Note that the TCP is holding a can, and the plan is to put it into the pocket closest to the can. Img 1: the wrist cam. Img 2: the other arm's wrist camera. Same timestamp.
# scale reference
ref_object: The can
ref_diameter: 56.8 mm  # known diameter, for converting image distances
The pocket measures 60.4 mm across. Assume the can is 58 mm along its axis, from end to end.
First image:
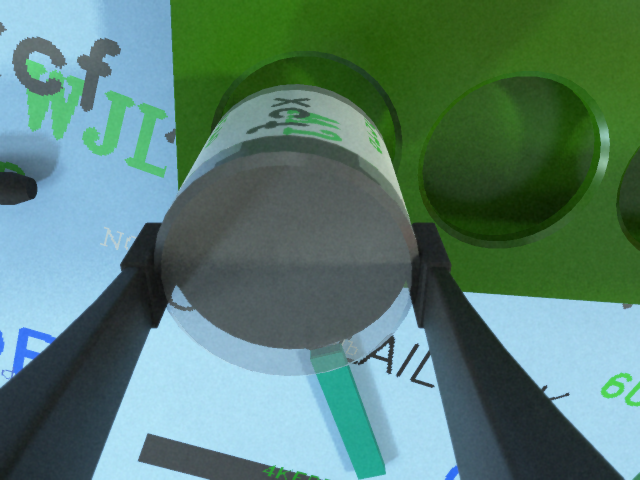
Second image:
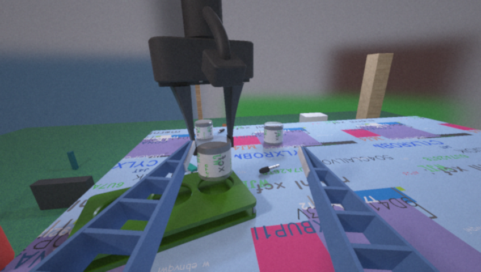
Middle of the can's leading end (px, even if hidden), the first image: (297, 175)
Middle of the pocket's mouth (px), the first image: (306, 150)
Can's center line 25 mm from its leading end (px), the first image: (293, 211)
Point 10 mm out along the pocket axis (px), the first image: (305, 160)
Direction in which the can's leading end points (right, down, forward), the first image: [0.00, -0.47, 0.88]
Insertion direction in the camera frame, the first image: [0.00, -0.47, 0.88]
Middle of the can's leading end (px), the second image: (215, 173)
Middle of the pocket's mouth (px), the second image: (215, 183)
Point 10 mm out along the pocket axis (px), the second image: (214, 177)
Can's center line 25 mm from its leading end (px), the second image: (214, 159)
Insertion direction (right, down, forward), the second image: [0.02, 0.95, 0.33]
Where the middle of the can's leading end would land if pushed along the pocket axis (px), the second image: (216, 182)
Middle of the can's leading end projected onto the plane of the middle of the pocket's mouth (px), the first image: (299, 155)

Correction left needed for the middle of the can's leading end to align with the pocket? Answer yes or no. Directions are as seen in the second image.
Yes

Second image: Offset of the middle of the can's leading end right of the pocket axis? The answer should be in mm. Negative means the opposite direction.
2

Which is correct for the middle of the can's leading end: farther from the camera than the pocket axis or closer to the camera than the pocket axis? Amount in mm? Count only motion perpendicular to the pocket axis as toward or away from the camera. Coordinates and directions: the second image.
2 mm farther

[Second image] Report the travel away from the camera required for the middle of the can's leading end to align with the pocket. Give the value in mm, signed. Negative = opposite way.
-2
